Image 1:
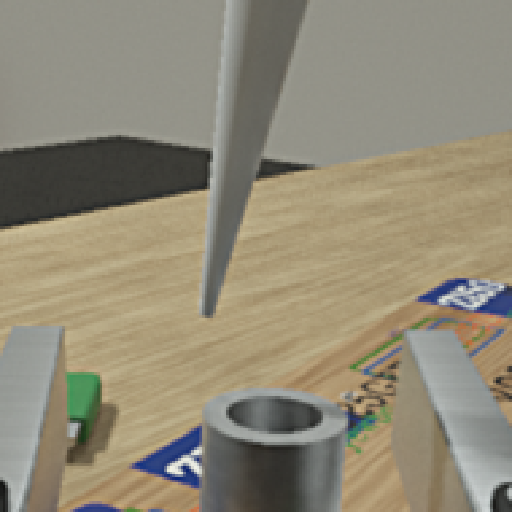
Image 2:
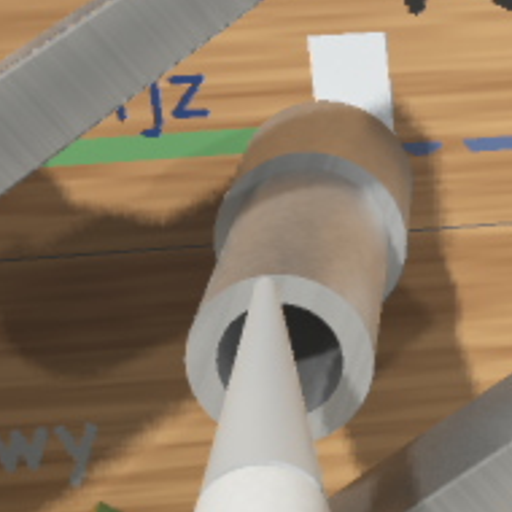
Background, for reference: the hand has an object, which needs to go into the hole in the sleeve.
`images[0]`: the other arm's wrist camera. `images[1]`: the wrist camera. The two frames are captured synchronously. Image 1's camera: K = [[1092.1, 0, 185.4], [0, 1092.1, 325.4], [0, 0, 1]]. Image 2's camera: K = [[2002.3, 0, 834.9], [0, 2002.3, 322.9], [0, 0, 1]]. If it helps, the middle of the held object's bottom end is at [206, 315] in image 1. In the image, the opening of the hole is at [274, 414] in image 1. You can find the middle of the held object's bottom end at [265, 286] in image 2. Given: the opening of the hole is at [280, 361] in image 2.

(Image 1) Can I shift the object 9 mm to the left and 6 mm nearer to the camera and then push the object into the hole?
Not yet. That move goes the wrong way. Tilt the object's back end 8.8° to the left, pivoting on its leading end. Move the object 9 mm to the right and 6 mm nearer to the camera. Then slide it straight in.
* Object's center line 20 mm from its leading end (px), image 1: [235, 162]
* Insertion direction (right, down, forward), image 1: [-0.02, 0.95, 0.31]
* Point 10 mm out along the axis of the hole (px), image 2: [270, 397]
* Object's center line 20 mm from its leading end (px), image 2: [264, 388]
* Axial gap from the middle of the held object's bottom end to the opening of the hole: 11 mm
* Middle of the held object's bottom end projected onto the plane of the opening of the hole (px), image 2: [276, 253]
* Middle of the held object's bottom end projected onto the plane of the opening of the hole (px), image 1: [203, 392]
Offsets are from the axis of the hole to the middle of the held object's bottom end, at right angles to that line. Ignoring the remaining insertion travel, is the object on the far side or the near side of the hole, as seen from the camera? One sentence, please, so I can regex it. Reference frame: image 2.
It is on the near side.
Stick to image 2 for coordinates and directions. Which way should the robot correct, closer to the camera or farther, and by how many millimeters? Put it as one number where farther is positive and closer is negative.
+11 mm
